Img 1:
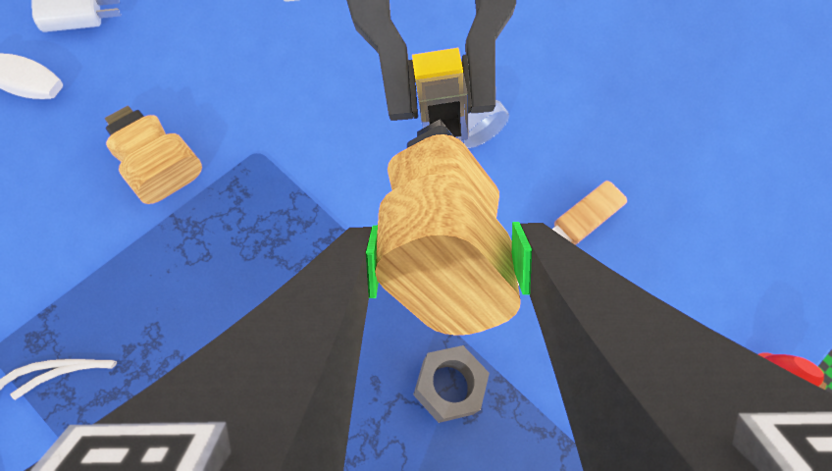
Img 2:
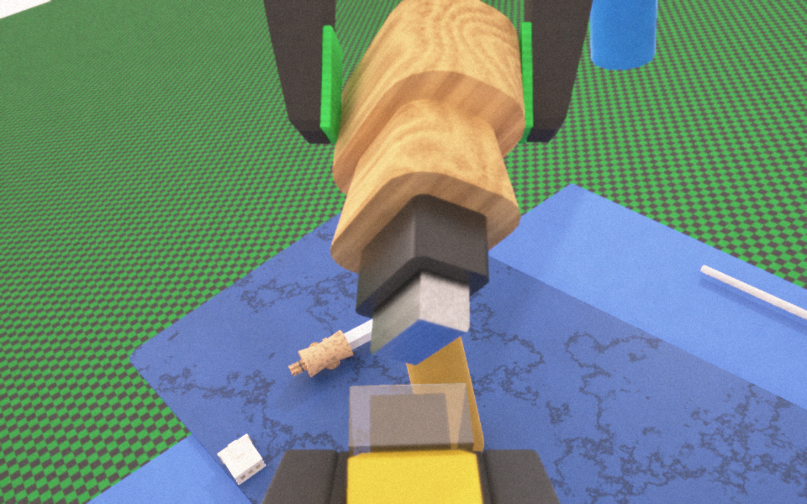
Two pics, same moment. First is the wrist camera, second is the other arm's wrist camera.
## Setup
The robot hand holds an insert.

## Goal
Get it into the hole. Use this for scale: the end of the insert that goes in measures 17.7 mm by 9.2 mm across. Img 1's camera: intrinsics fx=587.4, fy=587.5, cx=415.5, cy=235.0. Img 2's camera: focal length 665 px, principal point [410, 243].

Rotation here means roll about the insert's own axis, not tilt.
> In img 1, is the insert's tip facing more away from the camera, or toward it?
Away

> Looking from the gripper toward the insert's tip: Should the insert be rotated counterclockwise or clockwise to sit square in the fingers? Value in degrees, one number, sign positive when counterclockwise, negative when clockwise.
-32

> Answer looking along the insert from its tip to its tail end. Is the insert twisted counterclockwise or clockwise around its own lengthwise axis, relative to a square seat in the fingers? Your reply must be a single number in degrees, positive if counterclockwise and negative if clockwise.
-32

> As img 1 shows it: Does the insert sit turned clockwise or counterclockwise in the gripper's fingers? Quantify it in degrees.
Counterclockwise, 32°
